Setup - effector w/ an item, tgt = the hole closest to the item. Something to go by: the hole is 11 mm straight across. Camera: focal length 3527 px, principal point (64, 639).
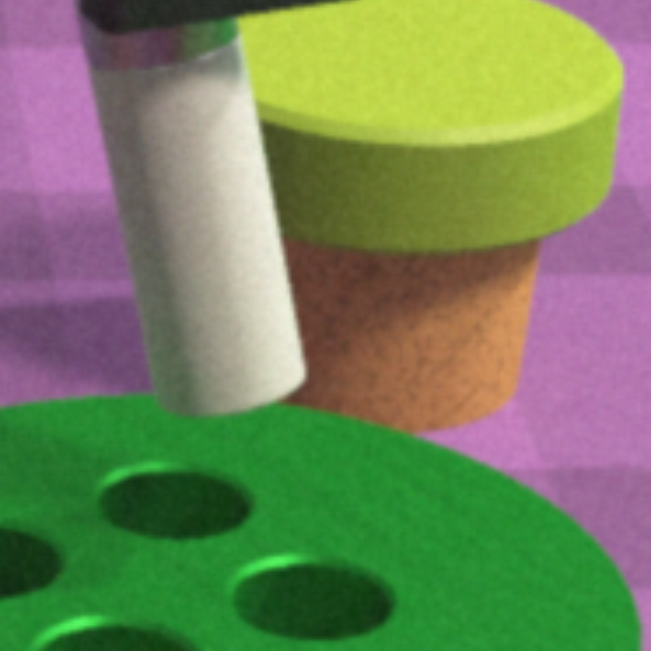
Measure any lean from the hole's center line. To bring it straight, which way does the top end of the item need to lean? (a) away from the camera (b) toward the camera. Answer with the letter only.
b

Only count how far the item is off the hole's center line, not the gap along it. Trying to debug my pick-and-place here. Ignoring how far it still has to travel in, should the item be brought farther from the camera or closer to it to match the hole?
Farther

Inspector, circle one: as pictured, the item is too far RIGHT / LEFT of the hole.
Right

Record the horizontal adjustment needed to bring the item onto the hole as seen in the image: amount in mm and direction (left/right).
3.7 mm left

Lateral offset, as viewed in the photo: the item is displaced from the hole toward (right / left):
Right

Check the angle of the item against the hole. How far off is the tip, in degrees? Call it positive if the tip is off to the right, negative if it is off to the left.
+14°

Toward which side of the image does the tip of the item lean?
Right
